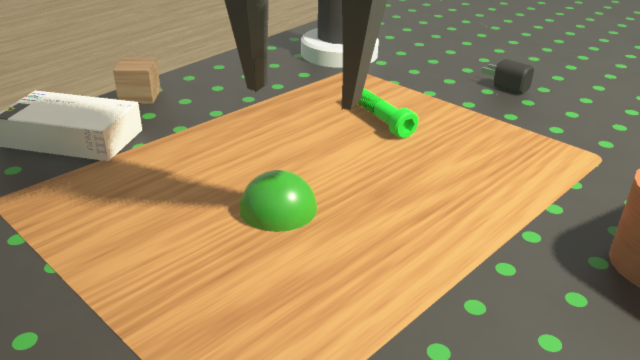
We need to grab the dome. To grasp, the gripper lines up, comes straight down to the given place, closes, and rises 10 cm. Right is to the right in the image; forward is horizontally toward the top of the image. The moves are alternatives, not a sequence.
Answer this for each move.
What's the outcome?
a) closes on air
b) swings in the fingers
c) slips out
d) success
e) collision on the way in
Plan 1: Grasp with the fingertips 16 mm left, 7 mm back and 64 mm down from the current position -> c
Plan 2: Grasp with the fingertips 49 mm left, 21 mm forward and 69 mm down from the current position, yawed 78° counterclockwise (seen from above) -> a
